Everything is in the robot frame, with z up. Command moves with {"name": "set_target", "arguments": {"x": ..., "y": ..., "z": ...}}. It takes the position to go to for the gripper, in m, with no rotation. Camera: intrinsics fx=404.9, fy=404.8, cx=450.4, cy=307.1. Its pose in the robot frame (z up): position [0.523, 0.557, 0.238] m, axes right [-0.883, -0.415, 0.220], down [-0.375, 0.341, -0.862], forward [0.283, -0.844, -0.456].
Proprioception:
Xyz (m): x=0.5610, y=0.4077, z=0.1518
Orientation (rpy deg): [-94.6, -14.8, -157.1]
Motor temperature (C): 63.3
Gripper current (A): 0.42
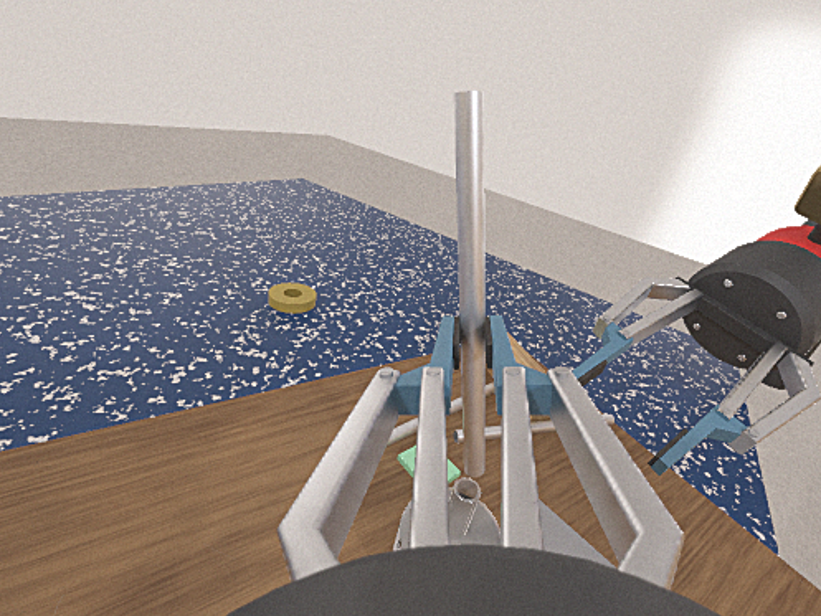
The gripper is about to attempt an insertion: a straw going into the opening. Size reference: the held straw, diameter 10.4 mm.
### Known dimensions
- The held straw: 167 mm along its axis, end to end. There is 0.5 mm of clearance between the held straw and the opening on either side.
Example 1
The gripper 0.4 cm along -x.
{"name": "set_target", "arguments": {"x": 0.5570, "y": 0.4077, "z": 0.1518}}
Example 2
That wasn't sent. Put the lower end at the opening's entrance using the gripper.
{"name": "set_target", "arguments": {"x": 0.5605, "y": 0.4098, "z": 0.1392}}
